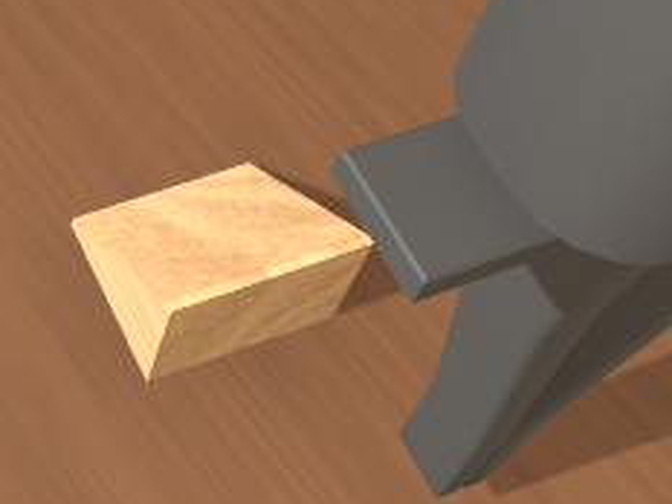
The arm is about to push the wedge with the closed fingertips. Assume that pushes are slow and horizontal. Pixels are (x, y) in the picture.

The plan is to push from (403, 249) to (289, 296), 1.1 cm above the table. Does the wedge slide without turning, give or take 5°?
No

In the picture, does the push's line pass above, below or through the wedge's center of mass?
Below it

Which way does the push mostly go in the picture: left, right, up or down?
left
